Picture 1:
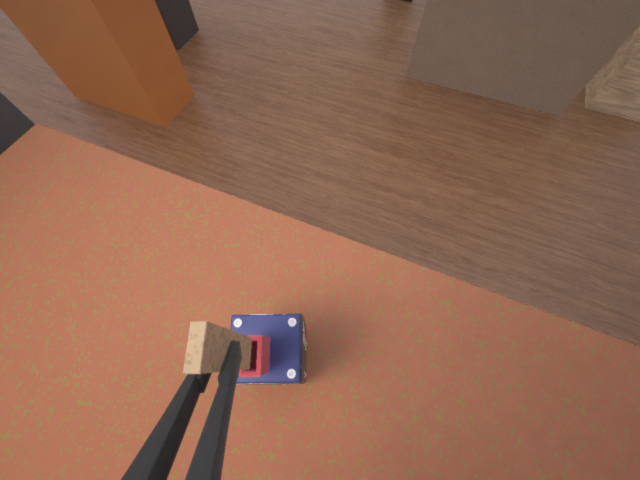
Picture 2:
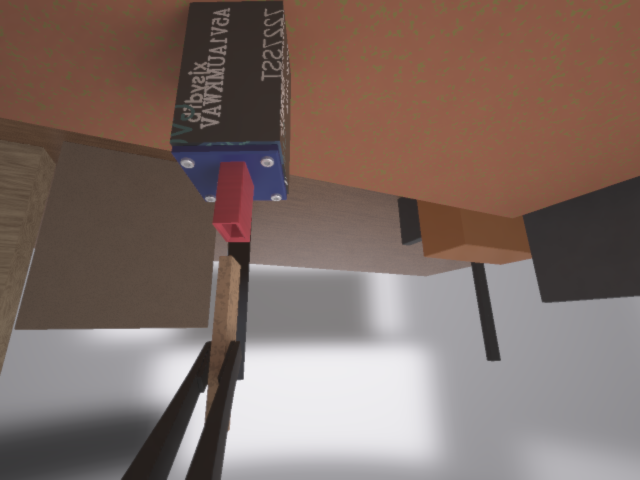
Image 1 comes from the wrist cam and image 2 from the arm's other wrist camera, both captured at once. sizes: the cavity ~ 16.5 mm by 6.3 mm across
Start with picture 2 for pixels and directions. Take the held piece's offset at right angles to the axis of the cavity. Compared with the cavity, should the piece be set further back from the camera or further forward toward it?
Further forward
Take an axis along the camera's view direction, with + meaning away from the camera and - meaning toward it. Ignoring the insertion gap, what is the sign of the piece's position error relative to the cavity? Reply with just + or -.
+
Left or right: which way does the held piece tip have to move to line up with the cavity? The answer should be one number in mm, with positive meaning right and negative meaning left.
-0.4
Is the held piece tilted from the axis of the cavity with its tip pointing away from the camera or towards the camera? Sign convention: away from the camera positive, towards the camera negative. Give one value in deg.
-2
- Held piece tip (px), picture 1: [245, 353]
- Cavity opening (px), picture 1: [250, 355]
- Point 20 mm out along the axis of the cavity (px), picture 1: [242, 356]
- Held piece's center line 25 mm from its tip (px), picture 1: [232, 351]
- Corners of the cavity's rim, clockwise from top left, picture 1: [246, 340], [257, 340], [255, 371], [244, 371]
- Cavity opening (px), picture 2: [232, 233]
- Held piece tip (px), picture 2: [230, 260]
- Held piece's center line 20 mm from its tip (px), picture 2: [227, 305]
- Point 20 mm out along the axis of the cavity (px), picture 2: [228, 275]
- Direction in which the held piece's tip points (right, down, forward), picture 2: [-0.02, -0.94, 0.34]
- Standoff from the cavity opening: 12.9 mm
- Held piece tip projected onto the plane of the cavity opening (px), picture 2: [233, 234]
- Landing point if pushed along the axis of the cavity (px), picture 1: [251, 352]
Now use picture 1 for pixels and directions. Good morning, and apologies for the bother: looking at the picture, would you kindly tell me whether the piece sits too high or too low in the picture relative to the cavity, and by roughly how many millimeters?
Too high, by 1.6 mm
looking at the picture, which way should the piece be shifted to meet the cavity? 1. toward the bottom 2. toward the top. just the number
1
